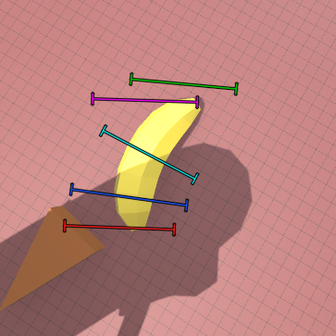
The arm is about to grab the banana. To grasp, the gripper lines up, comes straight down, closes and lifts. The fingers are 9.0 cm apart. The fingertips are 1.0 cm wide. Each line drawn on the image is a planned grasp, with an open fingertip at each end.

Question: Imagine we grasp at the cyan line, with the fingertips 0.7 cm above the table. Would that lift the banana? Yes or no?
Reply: Yes
